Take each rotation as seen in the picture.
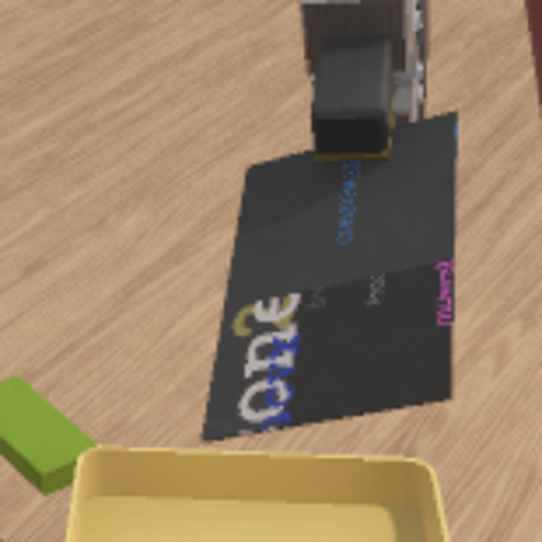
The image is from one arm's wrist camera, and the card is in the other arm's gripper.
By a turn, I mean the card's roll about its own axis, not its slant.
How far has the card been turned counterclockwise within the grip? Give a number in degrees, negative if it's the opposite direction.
+17.0
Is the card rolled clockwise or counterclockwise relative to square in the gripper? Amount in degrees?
Counterclockwise, 17.0°
